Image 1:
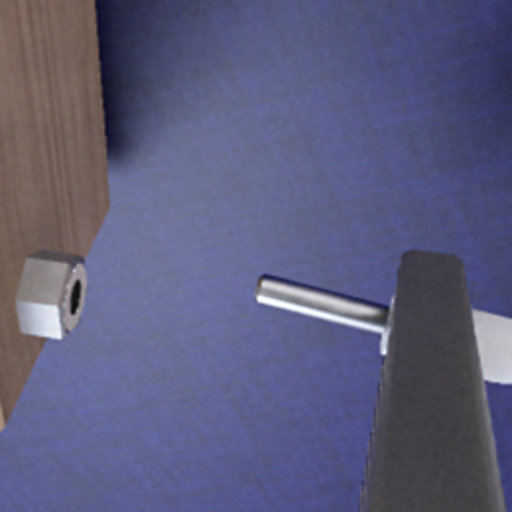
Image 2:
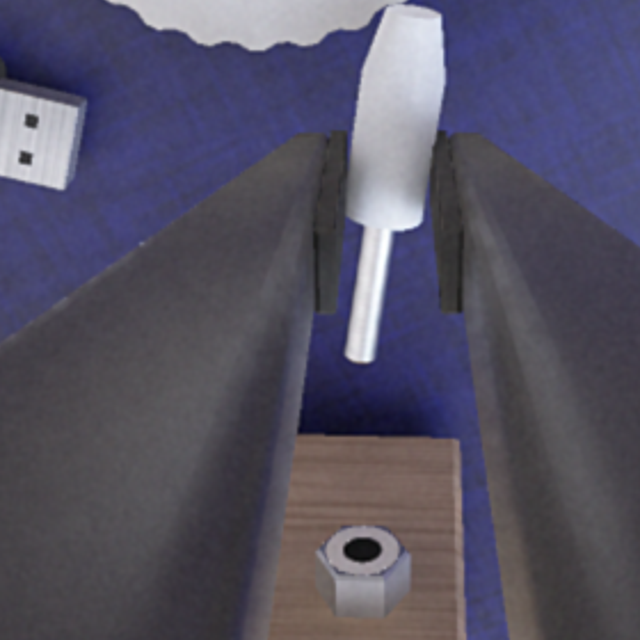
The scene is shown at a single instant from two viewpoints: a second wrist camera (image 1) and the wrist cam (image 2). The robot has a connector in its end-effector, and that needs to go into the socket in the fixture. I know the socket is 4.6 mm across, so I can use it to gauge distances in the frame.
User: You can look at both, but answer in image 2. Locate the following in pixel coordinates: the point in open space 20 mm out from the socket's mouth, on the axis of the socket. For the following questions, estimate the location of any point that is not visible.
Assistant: (361, 394)

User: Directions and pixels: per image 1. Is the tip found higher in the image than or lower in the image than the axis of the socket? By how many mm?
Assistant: Higher, 4.7 mm

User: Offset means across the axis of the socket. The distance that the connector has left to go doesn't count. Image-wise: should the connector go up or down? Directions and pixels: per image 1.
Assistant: Down

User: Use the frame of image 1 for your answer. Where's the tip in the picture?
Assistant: (256, 286)

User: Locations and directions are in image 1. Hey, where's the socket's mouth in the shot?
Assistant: (75, 297)

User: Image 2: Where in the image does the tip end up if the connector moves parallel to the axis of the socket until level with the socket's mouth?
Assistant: (361, 515)

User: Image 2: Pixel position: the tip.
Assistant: (359, 357)

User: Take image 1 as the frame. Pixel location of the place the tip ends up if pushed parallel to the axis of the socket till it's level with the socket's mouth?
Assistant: (90, 261)

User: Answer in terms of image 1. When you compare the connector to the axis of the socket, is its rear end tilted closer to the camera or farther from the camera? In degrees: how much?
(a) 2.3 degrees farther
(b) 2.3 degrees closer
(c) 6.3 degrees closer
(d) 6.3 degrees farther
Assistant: d

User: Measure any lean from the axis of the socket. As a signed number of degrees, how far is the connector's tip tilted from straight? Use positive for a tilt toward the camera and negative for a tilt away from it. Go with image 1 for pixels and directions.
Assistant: +6.3°

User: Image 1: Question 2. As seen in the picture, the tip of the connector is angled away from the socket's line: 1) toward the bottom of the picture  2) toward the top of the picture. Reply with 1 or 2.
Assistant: 2

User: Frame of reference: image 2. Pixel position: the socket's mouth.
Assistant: (362, 549)

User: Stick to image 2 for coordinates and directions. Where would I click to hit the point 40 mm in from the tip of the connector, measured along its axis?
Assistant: (412, 21)

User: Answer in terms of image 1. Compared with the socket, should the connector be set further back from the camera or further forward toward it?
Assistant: Further forward

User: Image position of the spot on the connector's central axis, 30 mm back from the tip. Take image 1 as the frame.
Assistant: (474, 343)
